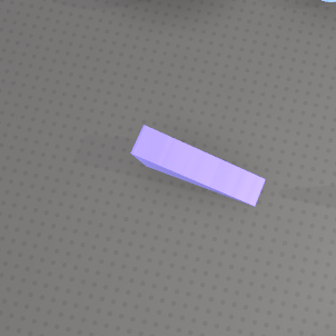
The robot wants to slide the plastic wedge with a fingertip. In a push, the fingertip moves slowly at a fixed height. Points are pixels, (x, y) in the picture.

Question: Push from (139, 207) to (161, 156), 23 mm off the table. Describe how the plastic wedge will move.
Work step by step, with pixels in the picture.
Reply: In the picture, it goes mostly up.
The center of mass is at (186, 163).
The push's line passes left of the center of mass.
Pushing up, left of the center of mass, turns it clockwise.
Answer: It slides, and turns clockwise by about 20° (seen from above).
